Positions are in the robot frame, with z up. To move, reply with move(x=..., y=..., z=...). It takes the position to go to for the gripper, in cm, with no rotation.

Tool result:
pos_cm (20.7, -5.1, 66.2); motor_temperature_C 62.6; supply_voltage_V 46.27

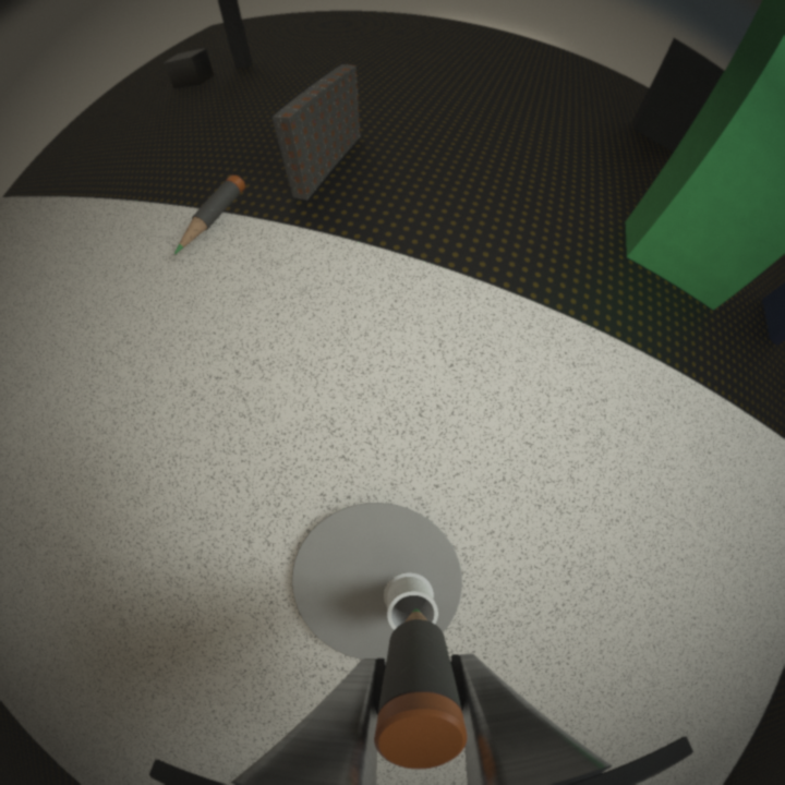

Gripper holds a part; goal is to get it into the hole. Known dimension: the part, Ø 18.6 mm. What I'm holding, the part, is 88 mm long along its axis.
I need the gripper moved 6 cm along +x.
move(x=26.7, y=-5.1, z=66.2)
